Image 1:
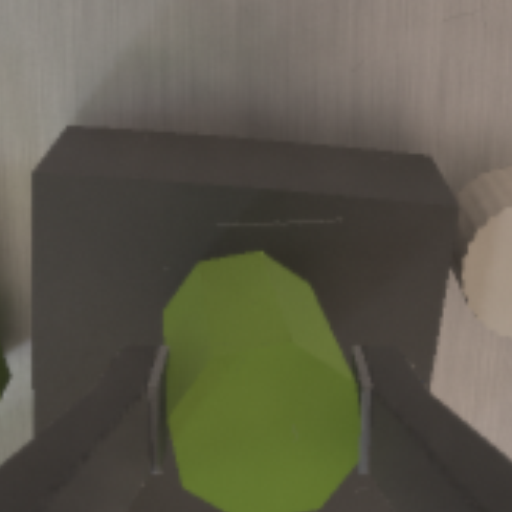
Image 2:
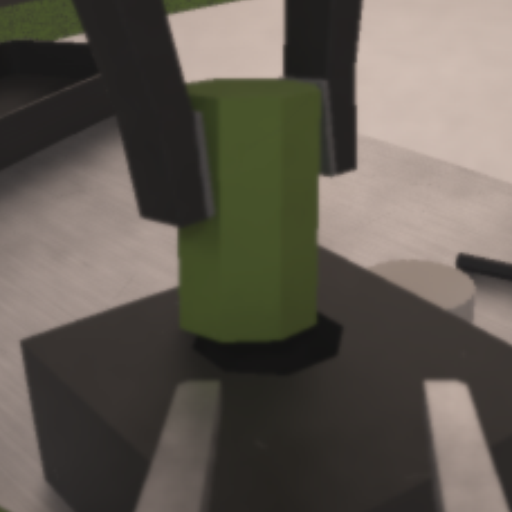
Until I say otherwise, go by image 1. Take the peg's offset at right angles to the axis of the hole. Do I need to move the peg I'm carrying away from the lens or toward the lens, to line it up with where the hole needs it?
I need to move it away from the lens.
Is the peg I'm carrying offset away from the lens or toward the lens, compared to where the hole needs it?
It's offset toward the lens.
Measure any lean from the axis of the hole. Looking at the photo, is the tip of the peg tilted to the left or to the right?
To the left.
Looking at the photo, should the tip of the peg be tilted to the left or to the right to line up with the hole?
To the right.
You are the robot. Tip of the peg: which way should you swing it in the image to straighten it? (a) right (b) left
a
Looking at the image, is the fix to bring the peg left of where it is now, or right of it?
The fix is to bring it right.
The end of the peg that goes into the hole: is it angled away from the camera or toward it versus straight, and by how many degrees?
Away from the camera, 5°
